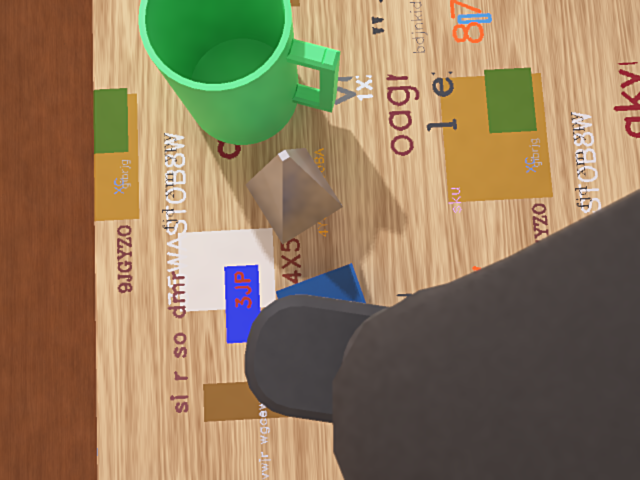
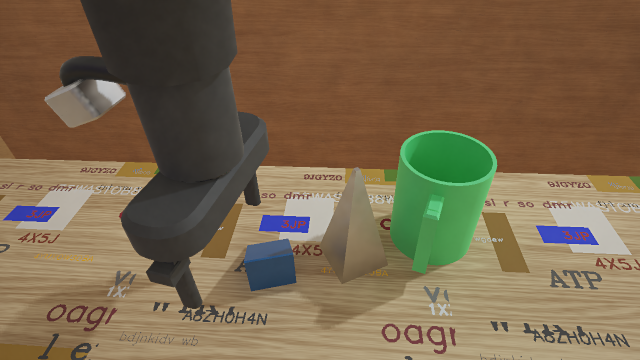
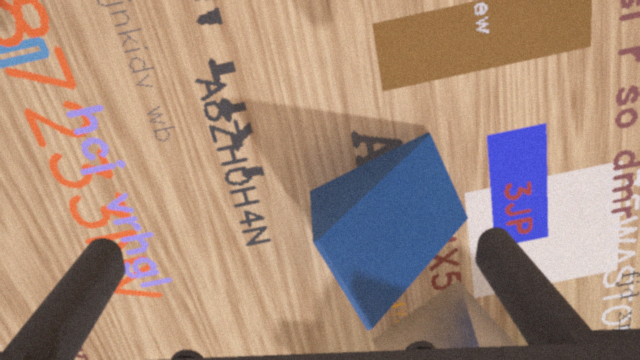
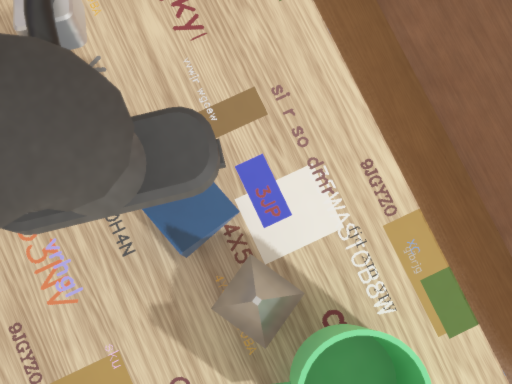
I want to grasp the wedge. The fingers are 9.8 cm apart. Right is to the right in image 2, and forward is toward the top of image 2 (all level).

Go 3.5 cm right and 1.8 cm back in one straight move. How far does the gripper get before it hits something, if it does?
All the way
